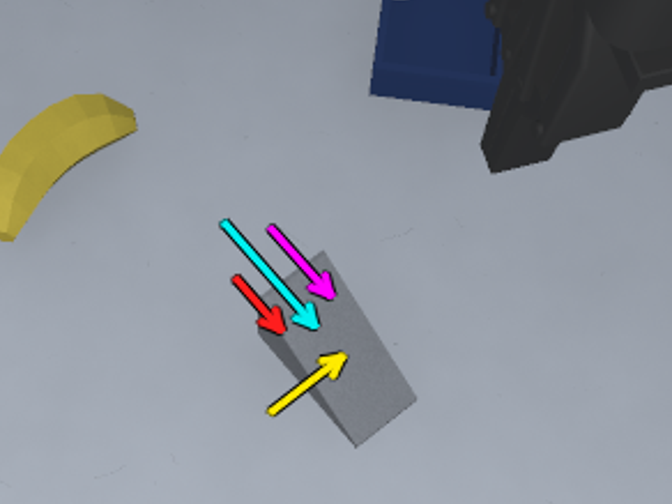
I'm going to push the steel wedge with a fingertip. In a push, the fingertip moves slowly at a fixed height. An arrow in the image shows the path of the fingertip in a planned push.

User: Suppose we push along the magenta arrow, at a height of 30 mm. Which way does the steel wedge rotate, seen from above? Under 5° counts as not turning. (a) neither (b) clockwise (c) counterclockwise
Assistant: b
